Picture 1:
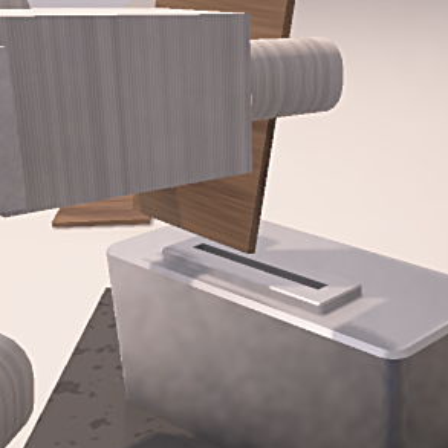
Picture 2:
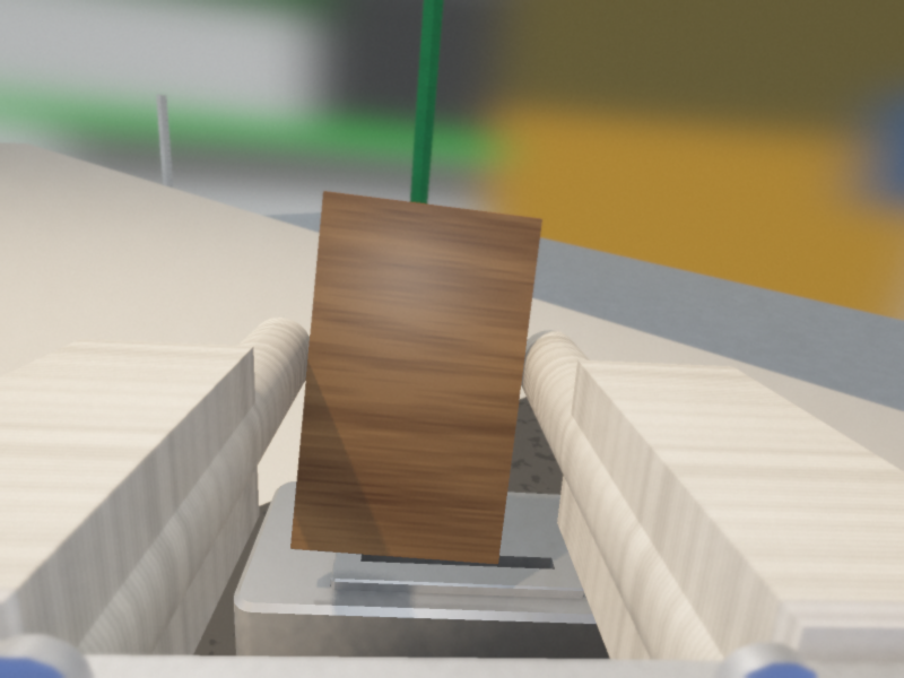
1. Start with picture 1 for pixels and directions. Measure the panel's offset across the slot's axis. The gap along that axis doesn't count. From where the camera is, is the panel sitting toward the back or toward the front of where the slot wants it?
back
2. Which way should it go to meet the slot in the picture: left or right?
Right
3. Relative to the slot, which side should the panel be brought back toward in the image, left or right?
Right
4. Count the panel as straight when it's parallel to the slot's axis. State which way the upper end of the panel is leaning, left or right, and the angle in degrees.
Right, 12 degrees
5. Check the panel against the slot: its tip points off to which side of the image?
Left
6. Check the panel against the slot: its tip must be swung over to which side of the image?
Right
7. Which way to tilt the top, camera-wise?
Toward the camera.
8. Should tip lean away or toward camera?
away
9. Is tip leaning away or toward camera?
toward
